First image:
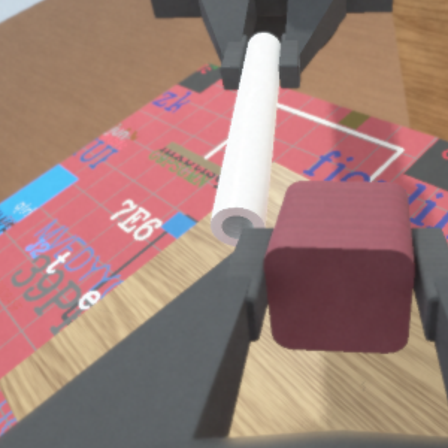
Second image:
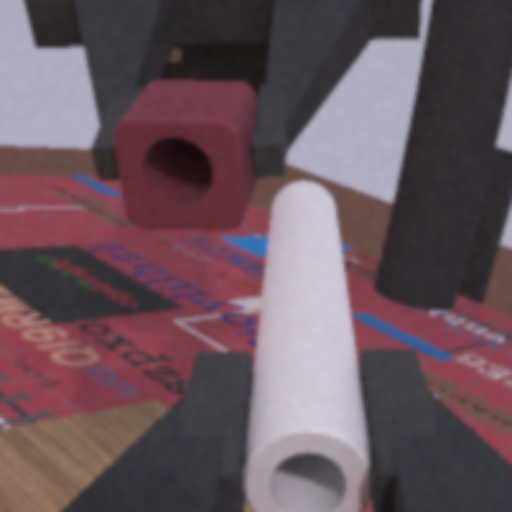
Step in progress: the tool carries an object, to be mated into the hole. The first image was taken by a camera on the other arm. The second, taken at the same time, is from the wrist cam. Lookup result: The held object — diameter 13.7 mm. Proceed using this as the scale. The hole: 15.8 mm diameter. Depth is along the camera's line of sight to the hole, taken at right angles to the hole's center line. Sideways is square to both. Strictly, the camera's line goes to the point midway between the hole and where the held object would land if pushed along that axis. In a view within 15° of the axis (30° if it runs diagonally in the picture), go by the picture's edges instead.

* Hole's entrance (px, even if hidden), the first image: (347,224)
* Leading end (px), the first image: (237,227)
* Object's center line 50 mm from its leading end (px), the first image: (253,122)
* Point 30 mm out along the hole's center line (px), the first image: (353,167)
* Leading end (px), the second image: (303,213)
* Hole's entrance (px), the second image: (177,171)
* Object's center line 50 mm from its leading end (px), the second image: (305,296)
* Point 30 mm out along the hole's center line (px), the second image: (144,234)
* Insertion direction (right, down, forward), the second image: [0.10, -0.57, 0.82]
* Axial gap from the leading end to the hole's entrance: 6.7 mm
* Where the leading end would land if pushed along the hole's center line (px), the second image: (306,199)
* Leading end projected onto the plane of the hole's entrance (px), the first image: (231,242)

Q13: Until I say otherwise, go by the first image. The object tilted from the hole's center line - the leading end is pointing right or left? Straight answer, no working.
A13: Right

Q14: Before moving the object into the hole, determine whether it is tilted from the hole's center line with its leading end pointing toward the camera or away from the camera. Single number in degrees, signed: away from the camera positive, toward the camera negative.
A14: 8

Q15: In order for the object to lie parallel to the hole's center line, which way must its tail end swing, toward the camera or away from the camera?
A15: Away

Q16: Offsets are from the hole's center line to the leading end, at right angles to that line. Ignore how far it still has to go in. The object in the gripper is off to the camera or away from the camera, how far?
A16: Away from the camera, 13.9 mm.

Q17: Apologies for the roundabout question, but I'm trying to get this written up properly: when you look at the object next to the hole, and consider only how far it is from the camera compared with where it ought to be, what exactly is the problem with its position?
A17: It's too far from the camera

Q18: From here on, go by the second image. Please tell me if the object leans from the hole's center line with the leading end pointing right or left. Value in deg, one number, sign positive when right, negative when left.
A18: -2

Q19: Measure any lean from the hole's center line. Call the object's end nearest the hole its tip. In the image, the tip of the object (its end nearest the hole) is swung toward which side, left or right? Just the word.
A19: left
